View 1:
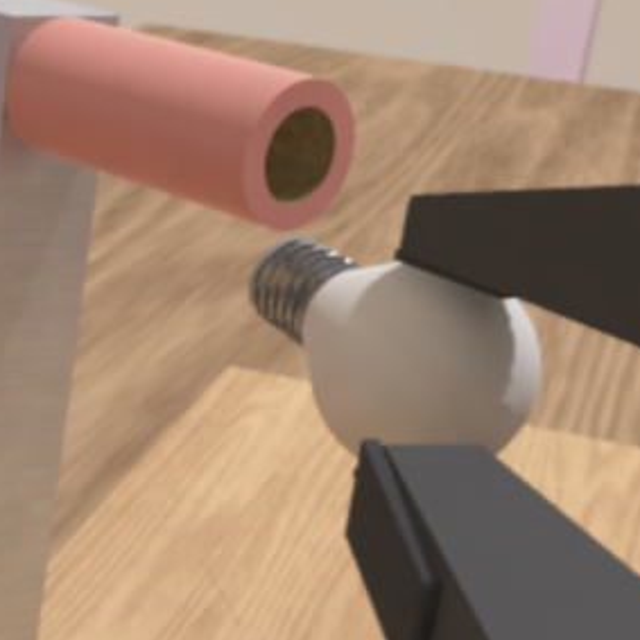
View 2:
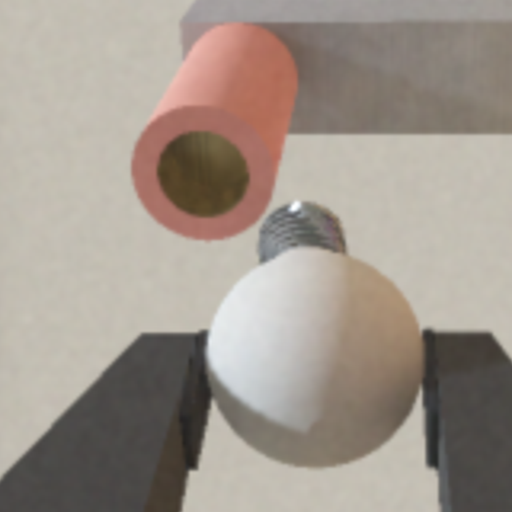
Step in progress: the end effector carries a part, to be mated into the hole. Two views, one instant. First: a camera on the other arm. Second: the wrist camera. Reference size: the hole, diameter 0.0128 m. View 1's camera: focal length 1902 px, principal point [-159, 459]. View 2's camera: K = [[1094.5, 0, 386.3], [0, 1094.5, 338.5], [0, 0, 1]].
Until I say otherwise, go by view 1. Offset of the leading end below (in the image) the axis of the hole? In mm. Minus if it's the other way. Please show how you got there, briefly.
Leading end at [285, 277], hole at [300, 155]
Gap along the axis ≈ 6.7 mm
Pushed straight in, it lands at [247, 263]
Its miss has a component of 118.7 px toward the bottom of the picture
Scale that way ≈ 7.93 px/mm
Offset = 118.7 / 7.93 = 15.0 mm
Answer: 15.0

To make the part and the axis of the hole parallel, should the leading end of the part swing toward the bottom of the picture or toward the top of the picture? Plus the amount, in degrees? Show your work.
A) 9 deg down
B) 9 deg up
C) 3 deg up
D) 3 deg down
Leading end at [285, 277]
30 mm back along its center line: [440, 380]
If it were straight, that would be at [476, 346]
The difference has a component of 42.5 px toward the bottom of the picture
At about 8.88 px/mm, that's 42.5 / 8.88 = 4.8 mm
Its tail end leans asin(4.8 / 30) = 9° that way, so its leading end points toward the top of the picture
Answer: A

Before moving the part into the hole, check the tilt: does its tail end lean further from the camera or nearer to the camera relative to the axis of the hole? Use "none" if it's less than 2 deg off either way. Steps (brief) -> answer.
If it were straight, the part would be seen about 50° from end-on
It's seen about 44° from end-on
Its tail end leans 50 - 44 = 6° nearer to the camera, so its leading end points further from the camera
Answer: nearer

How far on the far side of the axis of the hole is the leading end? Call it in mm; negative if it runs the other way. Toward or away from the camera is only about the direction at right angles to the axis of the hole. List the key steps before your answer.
View 1: leading end at [285, 277], hole at [300, 155]
View 2: leading end at [300, 237], hole at [203, 175]
Let g be the gap along the axis, d the offset away from view 1's camera, and s the offset downward in view 1
s ≈ 15.0 mm
In view 1 it looks 3.1 mm out along the axis: 0.75 g + 0.66 d - 0.03 s = 3.1
In view 2 it looks 2.6 mm out along the axis: 0.38 g - 0.92 d - 0.14 s = 2.6
Solving: g = 6.8 mm, d = -2.3 mm
Answer: -2.3
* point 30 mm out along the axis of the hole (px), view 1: [490, 211]
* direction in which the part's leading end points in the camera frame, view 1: [-0.41, -0.47, 0.79]
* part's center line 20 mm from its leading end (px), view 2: [311, 324]
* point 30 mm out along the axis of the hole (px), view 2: [166, 266]
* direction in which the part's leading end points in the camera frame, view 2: [-0.13, -0.60, 0.79]
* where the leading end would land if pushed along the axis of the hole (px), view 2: [303, 218]
